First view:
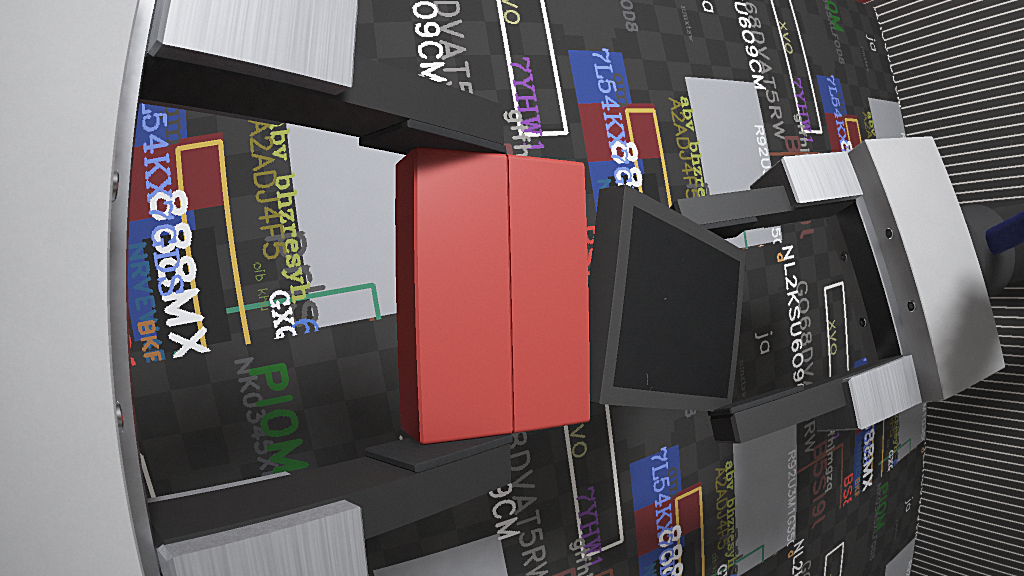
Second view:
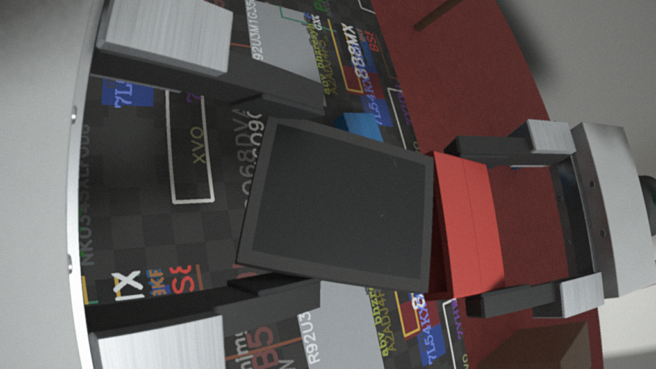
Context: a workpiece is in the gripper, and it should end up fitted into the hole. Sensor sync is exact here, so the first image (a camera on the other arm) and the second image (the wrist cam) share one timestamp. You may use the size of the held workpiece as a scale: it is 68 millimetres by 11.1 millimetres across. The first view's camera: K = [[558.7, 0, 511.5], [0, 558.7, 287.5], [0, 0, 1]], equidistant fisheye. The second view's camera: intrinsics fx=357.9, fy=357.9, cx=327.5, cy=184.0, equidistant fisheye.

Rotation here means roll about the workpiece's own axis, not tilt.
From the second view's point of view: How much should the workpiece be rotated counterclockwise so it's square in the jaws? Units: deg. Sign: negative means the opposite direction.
-17
